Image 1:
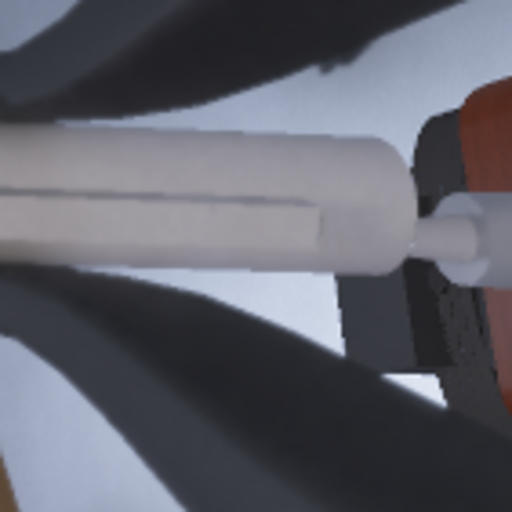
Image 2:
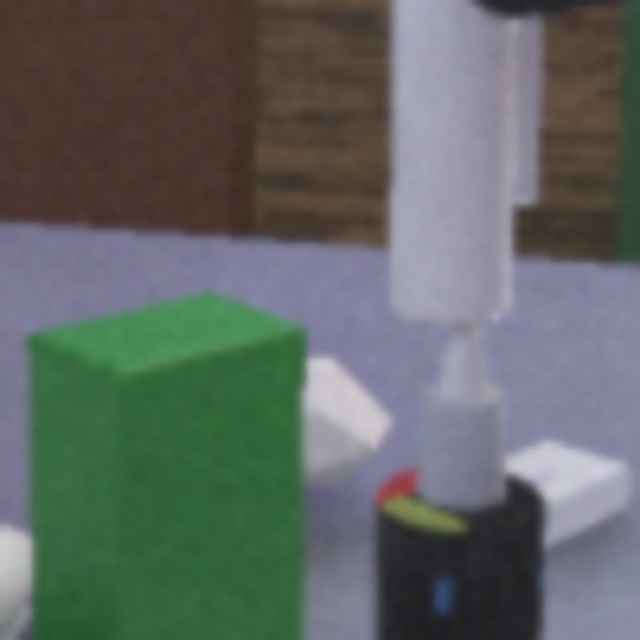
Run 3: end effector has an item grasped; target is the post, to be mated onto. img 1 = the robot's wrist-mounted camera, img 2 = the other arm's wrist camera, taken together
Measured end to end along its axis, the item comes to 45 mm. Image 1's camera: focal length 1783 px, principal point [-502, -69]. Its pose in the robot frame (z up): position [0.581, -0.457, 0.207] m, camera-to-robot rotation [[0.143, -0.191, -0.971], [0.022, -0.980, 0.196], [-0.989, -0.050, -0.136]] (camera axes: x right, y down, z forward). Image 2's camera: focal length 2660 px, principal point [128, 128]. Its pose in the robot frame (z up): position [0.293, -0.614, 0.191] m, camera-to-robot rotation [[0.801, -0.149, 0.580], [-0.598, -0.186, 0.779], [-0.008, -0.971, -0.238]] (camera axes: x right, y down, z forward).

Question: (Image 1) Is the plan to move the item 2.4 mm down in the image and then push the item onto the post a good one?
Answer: Yes. It's already straight, so go ahead.

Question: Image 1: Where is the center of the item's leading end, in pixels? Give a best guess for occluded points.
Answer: [376, 205]

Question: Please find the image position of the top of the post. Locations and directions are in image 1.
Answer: [386, 237]

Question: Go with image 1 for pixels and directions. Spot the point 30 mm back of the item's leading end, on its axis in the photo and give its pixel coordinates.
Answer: [11, 192]

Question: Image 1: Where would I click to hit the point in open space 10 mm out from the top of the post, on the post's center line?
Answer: [267, 233]

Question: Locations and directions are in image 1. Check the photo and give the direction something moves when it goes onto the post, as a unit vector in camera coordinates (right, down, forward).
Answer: [0.99, 0.05, 0.14]

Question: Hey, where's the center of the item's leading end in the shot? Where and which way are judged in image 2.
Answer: [450, 307]

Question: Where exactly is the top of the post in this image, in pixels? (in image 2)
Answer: [464, 325]

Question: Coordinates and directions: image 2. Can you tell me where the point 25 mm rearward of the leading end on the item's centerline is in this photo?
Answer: [454, 33]

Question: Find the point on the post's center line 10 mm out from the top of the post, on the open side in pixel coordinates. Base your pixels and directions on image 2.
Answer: [467, 216]

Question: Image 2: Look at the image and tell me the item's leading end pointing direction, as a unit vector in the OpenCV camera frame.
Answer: [0.01, 0.97, 0.24]

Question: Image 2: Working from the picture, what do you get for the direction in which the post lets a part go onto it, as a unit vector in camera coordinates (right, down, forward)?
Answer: [0.01, 0.97, 0.24]

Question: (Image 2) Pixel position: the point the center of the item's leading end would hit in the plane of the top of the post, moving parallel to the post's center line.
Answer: [450, 317]

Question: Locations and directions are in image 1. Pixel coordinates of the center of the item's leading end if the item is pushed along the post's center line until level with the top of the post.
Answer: [388, 206]
